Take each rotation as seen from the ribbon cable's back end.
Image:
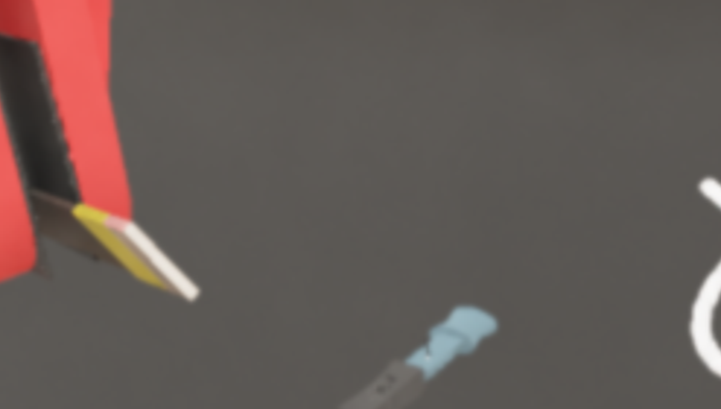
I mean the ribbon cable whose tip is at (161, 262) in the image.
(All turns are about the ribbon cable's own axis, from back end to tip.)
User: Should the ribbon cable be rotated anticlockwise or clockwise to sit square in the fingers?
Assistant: anticlockwise

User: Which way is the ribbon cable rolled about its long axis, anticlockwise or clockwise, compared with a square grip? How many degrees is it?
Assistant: clockwise, 29°
